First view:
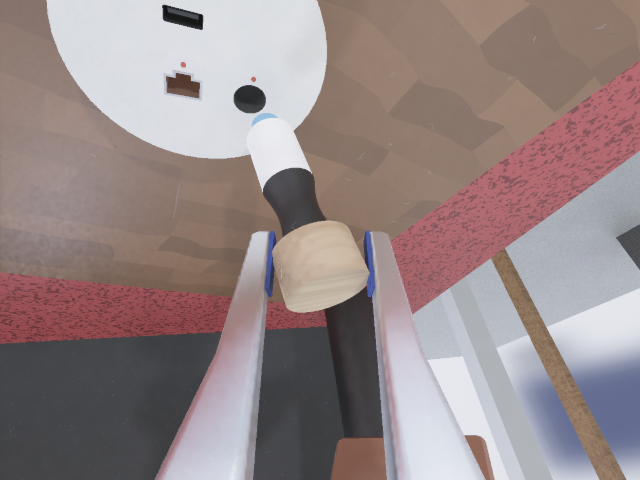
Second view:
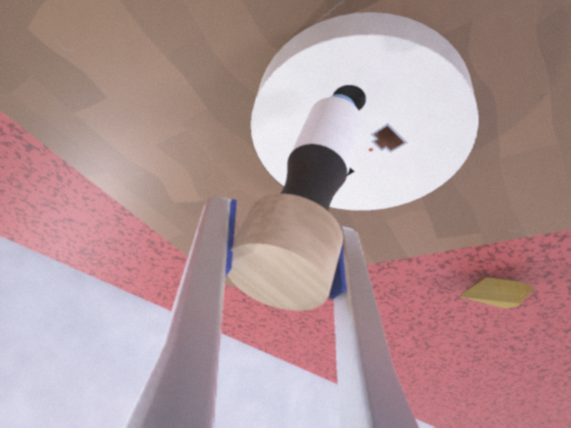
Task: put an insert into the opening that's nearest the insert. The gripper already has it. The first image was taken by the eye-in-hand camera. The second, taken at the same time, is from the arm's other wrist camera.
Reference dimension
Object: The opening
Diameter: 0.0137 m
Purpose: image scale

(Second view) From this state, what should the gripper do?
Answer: Swing the insert's rear end 8 degrees right and 5 degrees to the far side, pivoting on its tip. Shift the insert 0.0032 m right and 0.0052 m to the far side. Then slide it straight in.

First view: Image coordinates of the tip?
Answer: [265, 124]

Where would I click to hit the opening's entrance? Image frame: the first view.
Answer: [249, 99]

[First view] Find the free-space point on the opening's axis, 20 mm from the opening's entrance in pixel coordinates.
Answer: [252, 131]

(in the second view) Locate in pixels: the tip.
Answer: [339, 108]

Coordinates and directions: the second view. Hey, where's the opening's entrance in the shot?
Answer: [348, 99]

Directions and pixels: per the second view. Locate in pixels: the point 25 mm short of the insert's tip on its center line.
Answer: [324, 149]

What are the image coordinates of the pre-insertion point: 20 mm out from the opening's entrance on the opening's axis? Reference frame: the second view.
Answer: [346, 132]

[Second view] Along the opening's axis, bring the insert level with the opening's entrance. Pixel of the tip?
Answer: [341, 87]

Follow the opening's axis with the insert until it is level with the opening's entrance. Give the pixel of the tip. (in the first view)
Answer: [263, 105]

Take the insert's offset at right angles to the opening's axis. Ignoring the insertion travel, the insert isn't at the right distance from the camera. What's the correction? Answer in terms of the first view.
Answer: Bring it closer to the camera.

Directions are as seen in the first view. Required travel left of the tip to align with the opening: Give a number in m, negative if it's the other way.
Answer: +0.0054
